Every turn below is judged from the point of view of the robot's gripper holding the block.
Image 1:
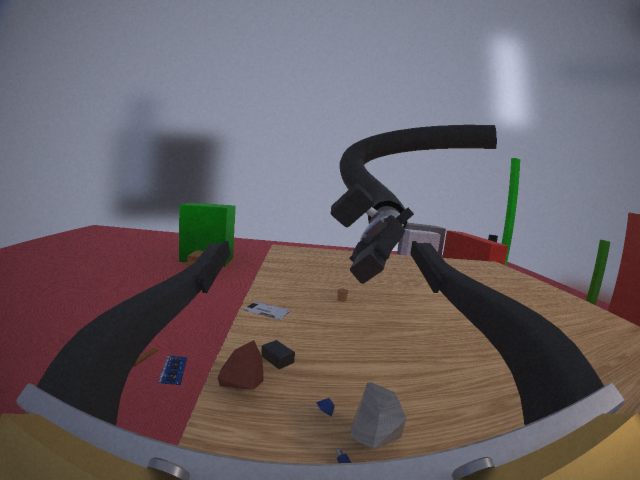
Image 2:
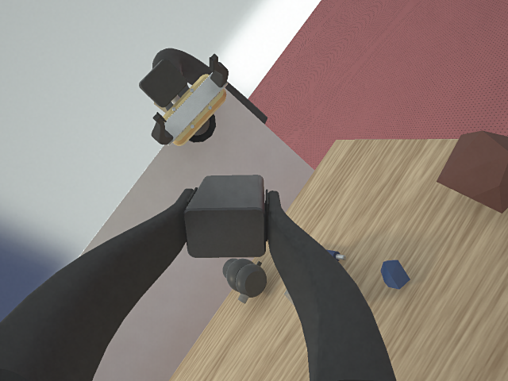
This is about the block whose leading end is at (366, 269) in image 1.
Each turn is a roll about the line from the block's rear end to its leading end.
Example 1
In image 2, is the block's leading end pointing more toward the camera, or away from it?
away
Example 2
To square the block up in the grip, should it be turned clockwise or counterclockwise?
clockwise
